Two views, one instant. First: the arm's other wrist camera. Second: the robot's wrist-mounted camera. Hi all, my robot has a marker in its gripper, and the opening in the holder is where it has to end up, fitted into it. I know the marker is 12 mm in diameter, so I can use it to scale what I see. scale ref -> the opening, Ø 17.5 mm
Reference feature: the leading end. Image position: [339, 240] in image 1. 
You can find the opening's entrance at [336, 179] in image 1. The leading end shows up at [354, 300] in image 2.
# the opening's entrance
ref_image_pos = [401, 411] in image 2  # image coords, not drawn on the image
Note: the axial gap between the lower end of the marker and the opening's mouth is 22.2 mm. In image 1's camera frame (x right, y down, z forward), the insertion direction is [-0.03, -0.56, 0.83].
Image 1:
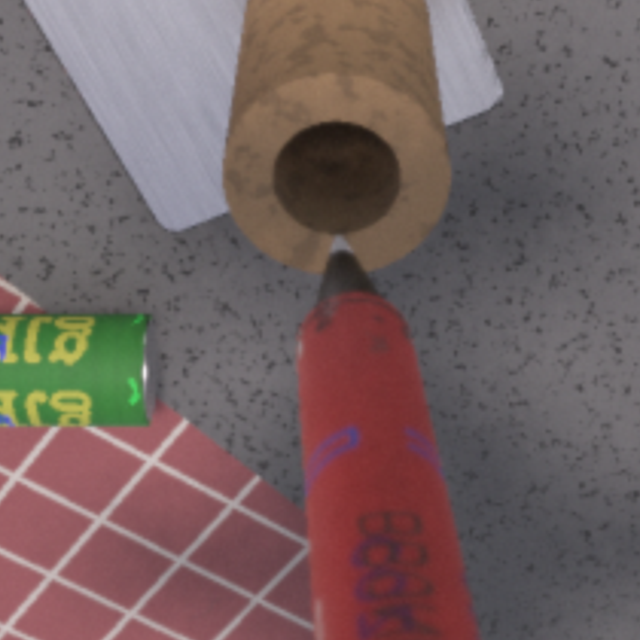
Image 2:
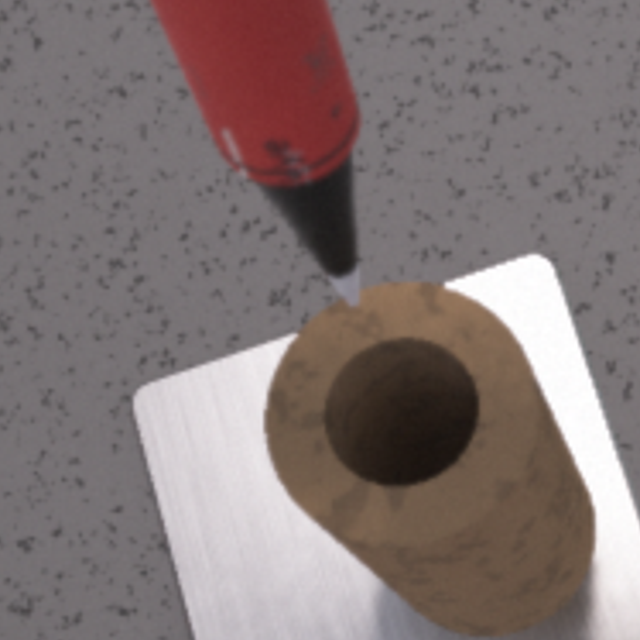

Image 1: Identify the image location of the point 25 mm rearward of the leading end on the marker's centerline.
[352, 333]
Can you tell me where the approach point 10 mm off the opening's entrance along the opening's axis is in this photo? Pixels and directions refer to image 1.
[336, 216]
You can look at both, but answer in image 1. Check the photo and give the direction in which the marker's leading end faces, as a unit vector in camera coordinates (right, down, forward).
[-0.09, -0.43, 0.90]
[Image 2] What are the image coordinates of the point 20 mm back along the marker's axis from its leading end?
[308, 179]
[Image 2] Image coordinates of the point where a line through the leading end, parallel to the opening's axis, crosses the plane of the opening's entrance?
[408, 379]
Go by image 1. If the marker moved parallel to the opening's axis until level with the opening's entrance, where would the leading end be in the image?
[339, 154]
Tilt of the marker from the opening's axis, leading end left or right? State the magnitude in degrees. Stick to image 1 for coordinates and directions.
3° left
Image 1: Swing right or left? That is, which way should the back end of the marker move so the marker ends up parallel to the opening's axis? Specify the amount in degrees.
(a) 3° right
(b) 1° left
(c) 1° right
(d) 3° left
d
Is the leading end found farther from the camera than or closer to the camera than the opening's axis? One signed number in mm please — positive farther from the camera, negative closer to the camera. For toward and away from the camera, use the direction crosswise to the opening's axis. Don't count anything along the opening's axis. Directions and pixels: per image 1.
-4
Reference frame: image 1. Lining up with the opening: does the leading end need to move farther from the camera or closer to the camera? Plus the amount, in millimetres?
4 mm farther
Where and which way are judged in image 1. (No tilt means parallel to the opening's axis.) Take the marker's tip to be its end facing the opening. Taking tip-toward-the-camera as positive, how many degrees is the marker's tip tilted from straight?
-8 degrees
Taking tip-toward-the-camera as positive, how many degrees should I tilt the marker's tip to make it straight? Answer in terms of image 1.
8 degrees
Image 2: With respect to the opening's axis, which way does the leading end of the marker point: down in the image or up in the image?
down
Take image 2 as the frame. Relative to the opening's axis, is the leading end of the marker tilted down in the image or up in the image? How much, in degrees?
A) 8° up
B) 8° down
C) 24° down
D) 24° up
B
